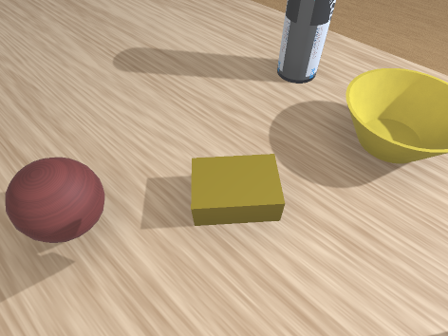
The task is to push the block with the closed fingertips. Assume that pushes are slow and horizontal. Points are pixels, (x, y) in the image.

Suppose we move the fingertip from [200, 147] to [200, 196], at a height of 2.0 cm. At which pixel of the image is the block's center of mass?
[235, 189]

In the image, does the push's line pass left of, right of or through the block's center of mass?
Left of it

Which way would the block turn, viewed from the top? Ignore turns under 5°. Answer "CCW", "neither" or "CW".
CCW
